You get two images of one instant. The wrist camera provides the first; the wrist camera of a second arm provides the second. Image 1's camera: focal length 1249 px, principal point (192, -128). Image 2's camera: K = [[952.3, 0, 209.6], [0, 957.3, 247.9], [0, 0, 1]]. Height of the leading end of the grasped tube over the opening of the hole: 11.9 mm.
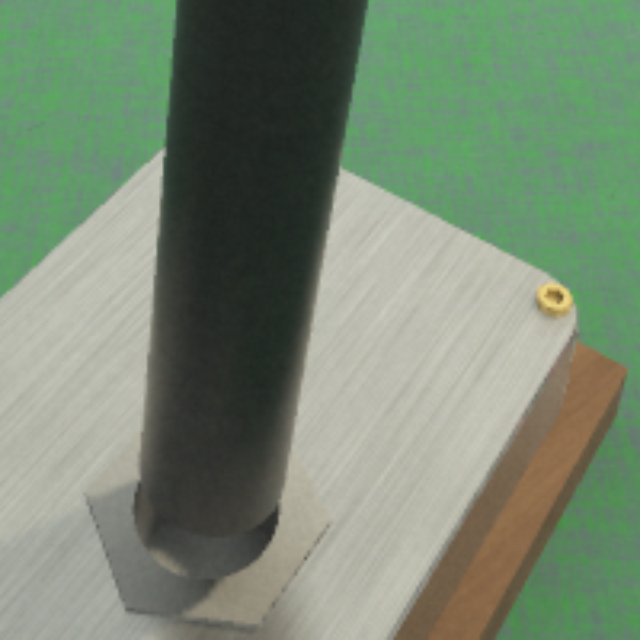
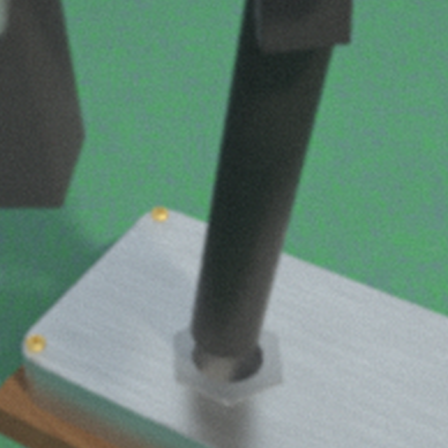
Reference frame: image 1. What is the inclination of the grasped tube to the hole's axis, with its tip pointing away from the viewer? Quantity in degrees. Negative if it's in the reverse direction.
-3

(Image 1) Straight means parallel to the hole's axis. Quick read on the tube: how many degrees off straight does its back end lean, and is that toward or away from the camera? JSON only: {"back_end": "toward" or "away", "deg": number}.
{"back_end": "away", "deg": 3}

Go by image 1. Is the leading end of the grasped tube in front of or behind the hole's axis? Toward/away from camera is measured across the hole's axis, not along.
in front

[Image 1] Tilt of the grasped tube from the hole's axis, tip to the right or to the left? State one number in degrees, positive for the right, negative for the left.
-6

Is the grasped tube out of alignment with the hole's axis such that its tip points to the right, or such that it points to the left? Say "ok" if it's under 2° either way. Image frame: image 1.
left
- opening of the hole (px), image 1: (206, 505)
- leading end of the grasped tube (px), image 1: (212, 467)
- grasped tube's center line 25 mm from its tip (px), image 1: (228, 340)
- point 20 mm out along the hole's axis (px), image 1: (202, 420)
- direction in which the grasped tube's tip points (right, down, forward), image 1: [-0.07, 0.87, 0.49]
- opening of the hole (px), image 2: (227, 355)
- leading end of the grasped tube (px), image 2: (225, 329)
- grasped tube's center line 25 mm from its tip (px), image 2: (237, 269)
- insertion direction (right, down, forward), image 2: [-0.05, 0.75, 0.65]
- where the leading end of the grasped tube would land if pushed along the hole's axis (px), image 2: (222, 358)
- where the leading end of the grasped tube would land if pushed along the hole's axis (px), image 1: (214, 516)

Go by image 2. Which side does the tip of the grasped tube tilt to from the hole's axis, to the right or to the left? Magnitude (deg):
5° left

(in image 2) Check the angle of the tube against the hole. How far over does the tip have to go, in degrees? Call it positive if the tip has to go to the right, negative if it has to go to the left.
+5°
